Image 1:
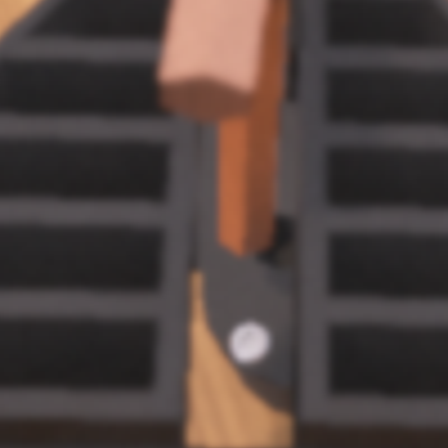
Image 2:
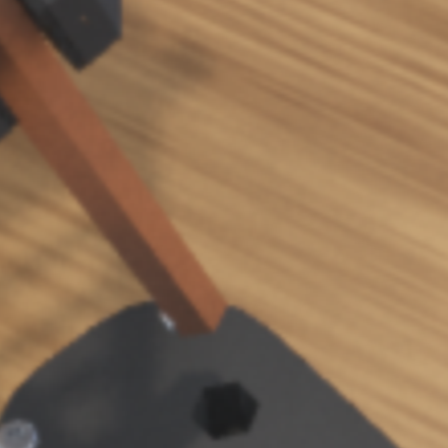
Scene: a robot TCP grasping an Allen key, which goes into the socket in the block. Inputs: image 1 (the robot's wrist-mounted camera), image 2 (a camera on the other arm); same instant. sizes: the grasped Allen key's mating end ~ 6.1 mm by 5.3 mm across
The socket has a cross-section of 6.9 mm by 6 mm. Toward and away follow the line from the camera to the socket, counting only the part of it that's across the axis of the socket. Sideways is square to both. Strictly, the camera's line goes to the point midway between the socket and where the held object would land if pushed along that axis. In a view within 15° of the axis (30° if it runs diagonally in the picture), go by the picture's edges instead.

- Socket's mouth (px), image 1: x=282, y=242
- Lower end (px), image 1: x=246, y=230
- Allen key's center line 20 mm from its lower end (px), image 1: x=249, y=138
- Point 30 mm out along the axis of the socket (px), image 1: x=216, y=112
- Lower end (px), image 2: x=197, y=310
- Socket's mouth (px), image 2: x=225, y=410
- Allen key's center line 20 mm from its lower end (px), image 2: x=127, y=215
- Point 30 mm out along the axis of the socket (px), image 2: x=190, y=231
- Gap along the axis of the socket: 11.9 mm
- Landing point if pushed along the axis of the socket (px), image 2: x=211, y=377
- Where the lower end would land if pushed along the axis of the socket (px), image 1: x=270, y=276
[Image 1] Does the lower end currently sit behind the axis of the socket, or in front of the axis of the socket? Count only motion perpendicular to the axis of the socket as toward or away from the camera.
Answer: In front
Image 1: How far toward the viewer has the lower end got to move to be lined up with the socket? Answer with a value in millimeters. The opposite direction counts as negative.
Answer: -3.0
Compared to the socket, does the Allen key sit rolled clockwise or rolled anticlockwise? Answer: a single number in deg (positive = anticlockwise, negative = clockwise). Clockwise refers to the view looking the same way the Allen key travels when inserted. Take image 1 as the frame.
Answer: -10
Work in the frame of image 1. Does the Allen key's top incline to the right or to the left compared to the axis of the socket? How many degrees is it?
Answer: 12° right
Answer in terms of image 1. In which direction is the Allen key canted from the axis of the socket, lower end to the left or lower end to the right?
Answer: Left
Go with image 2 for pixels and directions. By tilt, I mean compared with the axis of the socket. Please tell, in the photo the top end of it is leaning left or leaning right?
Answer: left
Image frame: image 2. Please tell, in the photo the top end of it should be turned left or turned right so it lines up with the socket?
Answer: right
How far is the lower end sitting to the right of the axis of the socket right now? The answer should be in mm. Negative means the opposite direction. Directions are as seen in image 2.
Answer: -0.7
